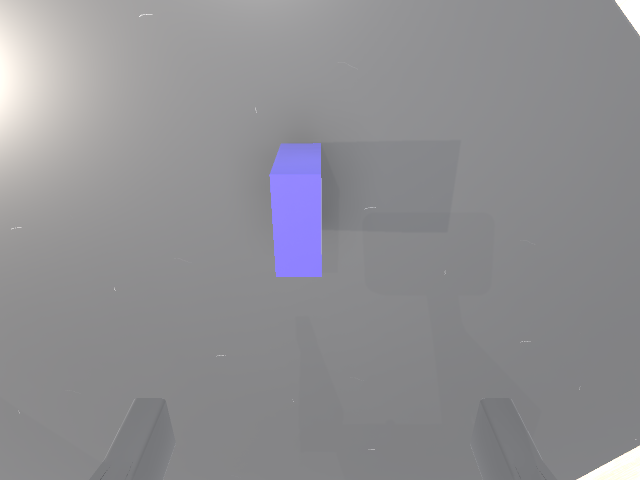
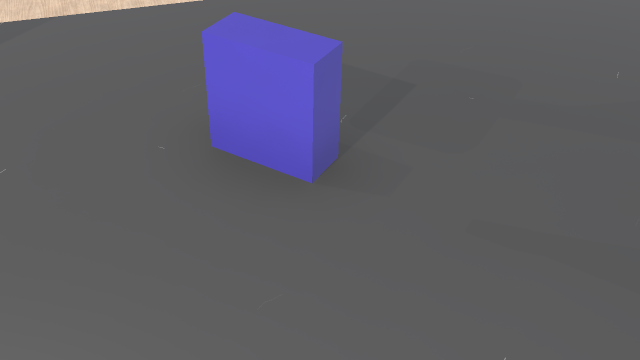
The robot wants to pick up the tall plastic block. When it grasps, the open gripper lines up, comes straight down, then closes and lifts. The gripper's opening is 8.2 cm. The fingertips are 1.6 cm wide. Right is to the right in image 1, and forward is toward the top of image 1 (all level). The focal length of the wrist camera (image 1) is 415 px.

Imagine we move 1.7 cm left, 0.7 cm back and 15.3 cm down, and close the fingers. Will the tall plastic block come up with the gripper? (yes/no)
yes

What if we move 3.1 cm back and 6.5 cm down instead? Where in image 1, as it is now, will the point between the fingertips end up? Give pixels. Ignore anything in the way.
[322, 345]

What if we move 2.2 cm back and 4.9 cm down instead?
[322, 357]

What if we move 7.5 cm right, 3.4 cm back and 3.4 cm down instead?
[519, 410]

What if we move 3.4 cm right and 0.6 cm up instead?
[454, 440]

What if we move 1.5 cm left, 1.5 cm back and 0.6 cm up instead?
[268, 478]

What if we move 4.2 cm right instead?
[479, 422]
